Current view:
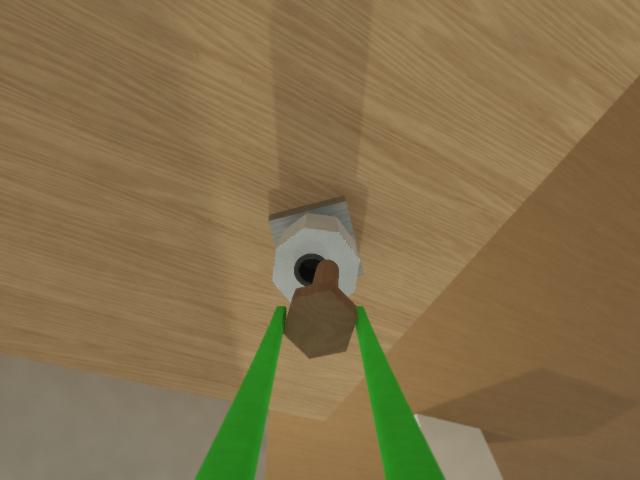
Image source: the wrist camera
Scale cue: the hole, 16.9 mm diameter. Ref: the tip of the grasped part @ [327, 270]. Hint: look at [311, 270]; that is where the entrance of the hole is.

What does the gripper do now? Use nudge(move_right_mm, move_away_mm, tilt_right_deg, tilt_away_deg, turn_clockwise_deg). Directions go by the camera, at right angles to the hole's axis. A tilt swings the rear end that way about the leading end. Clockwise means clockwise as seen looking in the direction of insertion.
nudge(-9.9, 10.8, 3, 4, 0)
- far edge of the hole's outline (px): [311, 282]
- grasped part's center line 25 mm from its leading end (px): [325, 284]
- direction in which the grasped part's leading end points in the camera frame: [0.07, -0.20, 0.98]
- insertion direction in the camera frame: [0.01, -0.27, 0.96]
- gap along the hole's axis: 27 mm
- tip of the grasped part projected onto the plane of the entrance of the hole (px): [327, 255]
